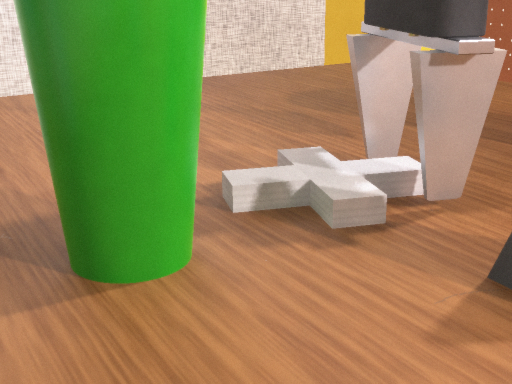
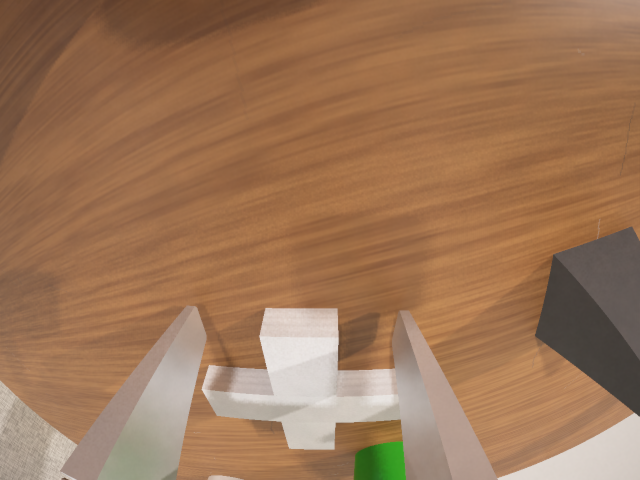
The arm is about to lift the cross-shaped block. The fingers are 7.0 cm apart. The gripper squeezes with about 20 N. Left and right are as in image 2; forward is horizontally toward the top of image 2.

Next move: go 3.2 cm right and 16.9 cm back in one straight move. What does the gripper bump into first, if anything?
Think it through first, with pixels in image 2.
Path of the gripper's tip: (295, 326) to (350, 469)
Height above the table: 0.5 cm to 0.5 cm
After 2.4 cm, a finger hits the cross-shaped block at (404, 393).
Answer: The cross-shaped block
